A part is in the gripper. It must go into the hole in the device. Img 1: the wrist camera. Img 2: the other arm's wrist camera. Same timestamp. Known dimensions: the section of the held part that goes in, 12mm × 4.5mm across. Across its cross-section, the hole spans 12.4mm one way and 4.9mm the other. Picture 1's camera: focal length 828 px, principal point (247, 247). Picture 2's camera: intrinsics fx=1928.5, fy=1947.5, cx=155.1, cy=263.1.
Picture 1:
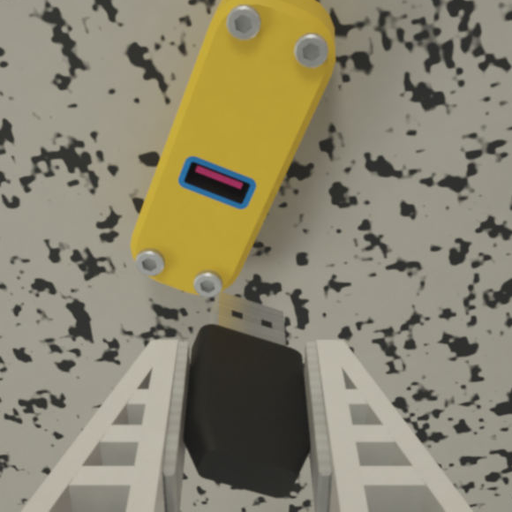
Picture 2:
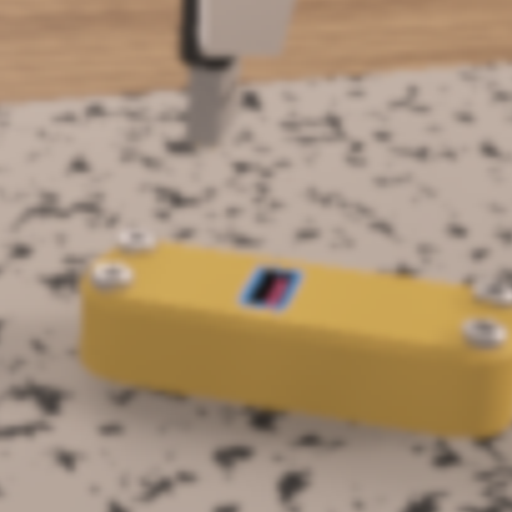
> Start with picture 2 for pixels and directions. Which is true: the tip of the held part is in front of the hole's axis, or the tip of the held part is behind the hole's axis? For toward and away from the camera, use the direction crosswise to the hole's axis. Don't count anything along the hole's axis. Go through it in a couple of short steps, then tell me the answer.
Picture 2: leading end at (210, 129), hole at (271, 287)
Picture 1: leading end at (247, 310), hole at (217, 182)
Let g be the gap along the axis, d the offset away from picture 2's camera, and s the offset to the right in picture 2
s ≈ -9.7 mm
In picture 2 it looks 20.7 mm out along the axis: 0.91 g + 0.42 d + 0.01 s = 20.7
In picture 1 it looks 10.7 mm across the axis (right is positive): -1.0 d - 0.09 s = 10.7
Solving: g = 27.4 mm, d = -9.8 mm
So: in front

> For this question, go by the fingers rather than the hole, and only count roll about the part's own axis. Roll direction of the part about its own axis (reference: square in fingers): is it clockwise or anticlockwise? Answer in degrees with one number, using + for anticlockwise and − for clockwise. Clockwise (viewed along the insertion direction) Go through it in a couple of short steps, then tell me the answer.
Across its leading end, its midline runs from (194, 126) to (227, 131)
Square in the fingers, that would run from (194, 129) to (227, 129)
So it's rolled about 21° clockwise
So: -21

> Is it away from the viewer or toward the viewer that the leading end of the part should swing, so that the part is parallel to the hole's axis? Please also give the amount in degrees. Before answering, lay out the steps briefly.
Leading end at (210, 129)
10 mm back along its center line: (215, 60)
If it were straight, that would be at (214, 58)
The difference has a component of 1.9 px toward the viewer
At about 2.39 px/mm, that's 1.9 / 2.39 = 0.8 mm
Its back end leans asin(0.8 / 10) = 5° that way, so its leading end points away from the viewer
So: 5° toward
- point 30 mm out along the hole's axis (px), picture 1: (196, 261)
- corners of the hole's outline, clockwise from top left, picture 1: (191, 160), (251, 184), (242, 204), (183, 181)
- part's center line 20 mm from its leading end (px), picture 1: (247, 383)
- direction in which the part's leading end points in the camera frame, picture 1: [0.00, -0.49, 0.87]
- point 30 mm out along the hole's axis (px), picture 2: (283, 91)
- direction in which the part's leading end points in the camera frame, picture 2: [-0.05, 0.87, 0.48]
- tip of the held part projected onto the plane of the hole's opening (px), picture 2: (202, 313)
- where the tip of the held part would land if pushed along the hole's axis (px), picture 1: (258, 234)

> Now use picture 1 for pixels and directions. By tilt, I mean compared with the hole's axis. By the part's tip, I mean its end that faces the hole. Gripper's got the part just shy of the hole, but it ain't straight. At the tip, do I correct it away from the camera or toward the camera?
Toward

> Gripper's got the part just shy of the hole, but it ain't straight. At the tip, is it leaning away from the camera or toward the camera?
Away

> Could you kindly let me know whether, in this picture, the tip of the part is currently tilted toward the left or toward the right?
The tip is tilted toward the left.

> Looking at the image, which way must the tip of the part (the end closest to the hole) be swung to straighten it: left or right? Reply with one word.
right

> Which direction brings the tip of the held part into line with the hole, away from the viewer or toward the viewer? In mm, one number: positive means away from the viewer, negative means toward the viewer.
-9.5

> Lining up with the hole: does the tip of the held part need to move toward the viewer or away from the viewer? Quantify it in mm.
9.5 mm toward
